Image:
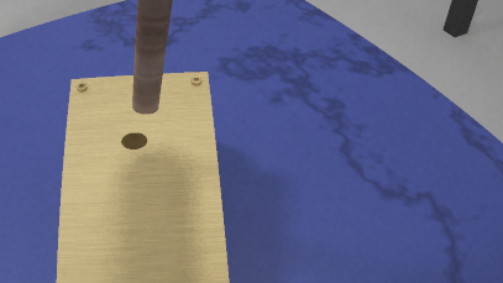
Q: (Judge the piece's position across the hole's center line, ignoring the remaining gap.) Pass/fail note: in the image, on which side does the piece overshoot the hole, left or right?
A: Right

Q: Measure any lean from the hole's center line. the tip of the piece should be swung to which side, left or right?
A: right
